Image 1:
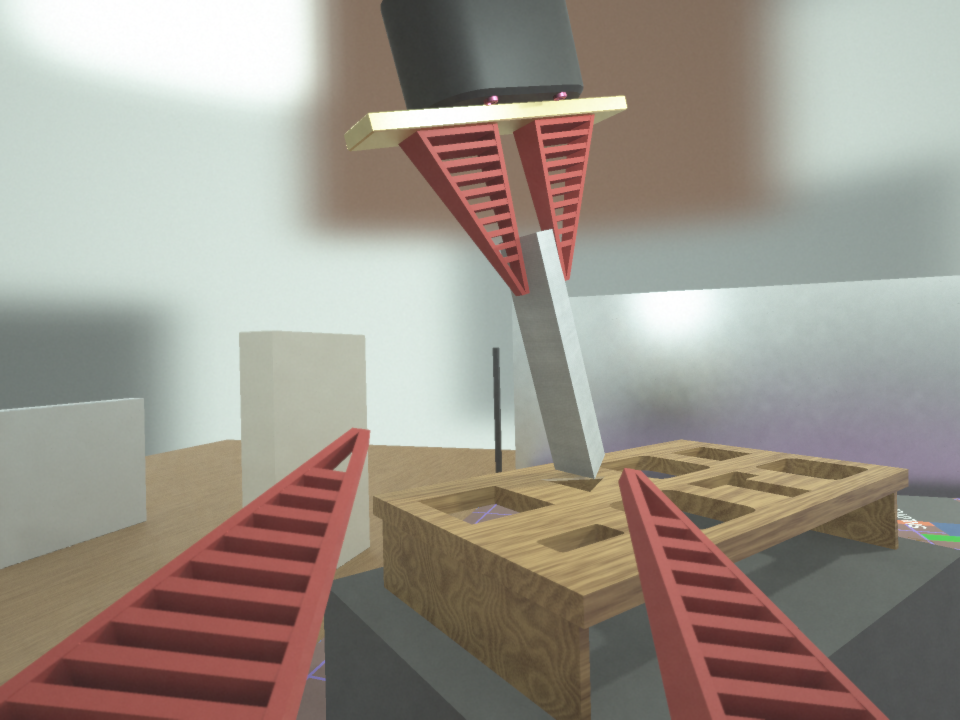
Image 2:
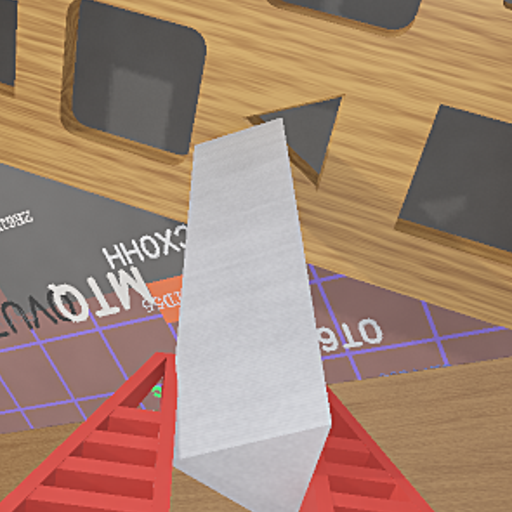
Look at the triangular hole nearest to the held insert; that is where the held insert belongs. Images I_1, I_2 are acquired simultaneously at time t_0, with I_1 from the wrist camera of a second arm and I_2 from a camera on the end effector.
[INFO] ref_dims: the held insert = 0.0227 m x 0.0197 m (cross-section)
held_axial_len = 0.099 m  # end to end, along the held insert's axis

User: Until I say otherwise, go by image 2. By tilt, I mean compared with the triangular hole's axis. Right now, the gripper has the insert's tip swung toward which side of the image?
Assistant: Left

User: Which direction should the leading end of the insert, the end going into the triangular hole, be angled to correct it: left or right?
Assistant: right

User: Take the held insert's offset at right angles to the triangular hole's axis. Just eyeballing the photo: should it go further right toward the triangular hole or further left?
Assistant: It should go further right.

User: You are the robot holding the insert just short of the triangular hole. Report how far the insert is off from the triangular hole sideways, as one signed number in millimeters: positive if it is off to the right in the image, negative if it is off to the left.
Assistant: -13 mm

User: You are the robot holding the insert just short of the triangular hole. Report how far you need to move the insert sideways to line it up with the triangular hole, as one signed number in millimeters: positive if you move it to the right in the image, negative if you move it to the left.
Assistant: +13 mm

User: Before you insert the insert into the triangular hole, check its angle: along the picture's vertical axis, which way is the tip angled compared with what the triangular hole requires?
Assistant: Up

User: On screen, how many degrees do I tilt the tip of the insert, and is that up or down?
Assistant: 3°, down

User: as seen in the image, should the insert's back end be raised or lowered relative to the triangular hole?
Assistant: it should be raised.

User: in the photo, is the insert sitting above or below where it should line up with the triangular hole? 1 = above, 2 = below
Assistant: 2
